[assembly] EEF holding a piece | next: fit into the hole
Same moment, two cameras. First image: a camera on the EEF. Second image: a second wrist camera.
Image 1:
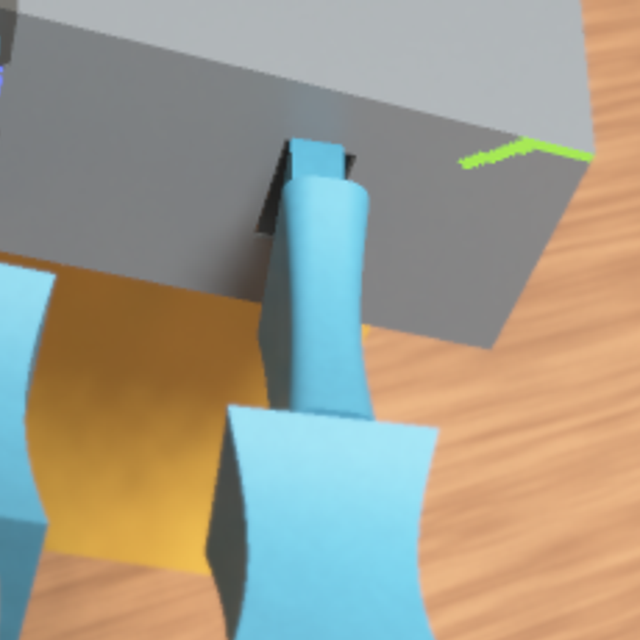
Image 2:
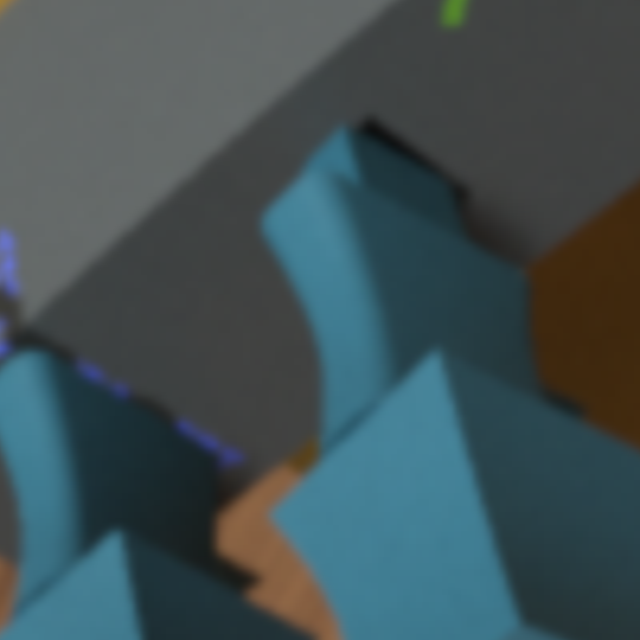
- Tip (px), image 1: [308, 182]
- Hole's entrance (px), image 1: [303, 196]
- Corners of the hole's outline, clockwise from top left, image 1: [287, 142], [352, 157], [318, 247], [256, 234]
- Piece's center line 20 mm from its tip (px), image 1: [314, 423]
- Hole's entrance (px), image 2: [393, 182]
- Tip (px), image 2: [375, 171]
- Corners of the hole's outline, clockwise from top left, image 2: [311, 168], [370, 119], [473, 196], [415, 242]
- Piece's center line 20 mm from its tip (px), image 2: [446, 413]
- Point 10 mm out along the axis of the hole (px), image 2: [427, 296]
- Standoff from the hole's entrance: 0.2 mm
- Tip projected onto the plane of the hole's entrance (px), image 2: [374, 169]
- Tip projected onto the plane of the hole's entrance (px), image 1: [308, 180]
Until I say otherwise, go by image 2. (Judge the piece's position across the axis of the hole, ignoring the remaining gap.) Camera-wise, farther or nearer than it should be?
Nearer
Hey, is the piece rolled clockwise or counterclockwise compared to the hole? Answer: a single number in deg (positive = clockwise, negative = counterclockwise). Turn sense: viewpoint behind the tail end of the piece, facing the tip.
-7
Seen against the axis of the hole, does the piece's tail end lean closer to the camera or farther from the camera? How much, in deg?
0 degrees
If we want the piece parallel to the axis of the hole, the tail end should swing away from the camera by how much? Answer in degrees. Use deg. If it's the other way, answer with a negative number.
0
